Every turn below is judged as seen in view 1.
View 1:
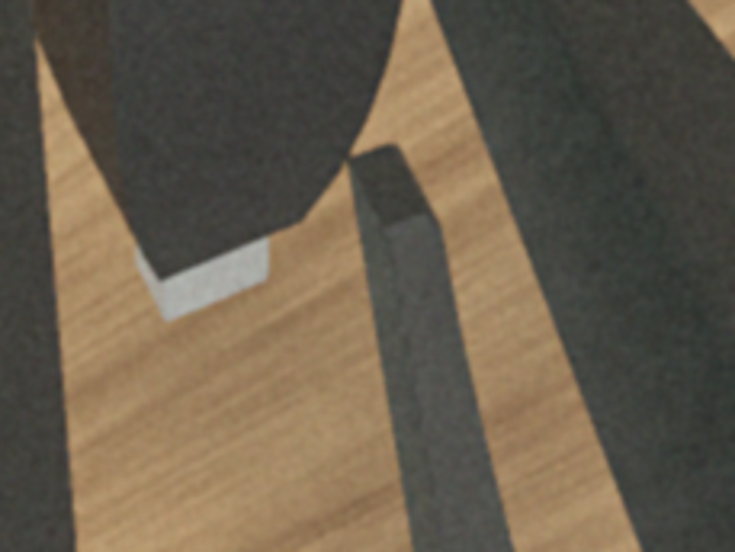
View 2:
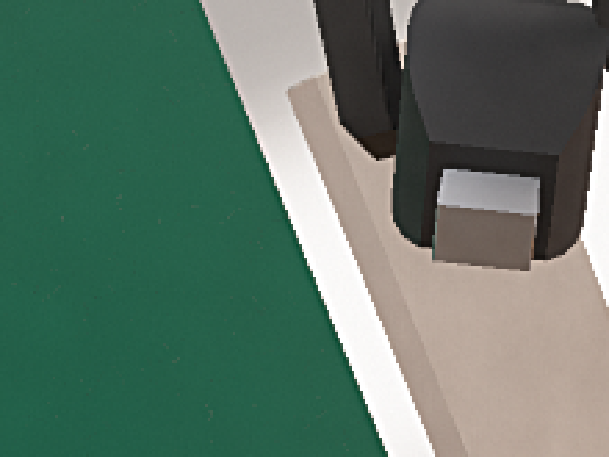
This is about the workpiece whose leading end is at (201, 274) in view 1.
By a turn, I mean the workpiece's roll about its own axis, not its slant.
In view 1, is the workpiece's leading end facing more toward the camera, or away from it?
away

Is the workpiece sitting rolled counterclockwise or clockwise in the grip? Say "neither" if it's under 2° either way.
counterclockwise

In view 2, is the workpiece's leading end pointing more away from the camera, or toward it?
toward
